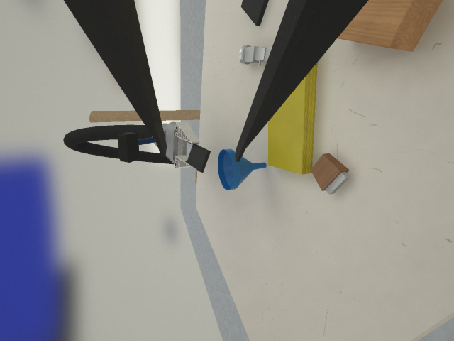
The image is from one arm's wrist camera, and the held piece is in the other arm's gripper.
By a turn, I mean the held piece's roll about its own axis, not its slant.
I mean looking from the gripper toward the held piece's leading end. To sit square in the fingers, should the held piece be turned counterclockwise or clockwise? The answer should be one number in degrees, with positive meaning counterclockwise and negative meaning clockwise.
-17
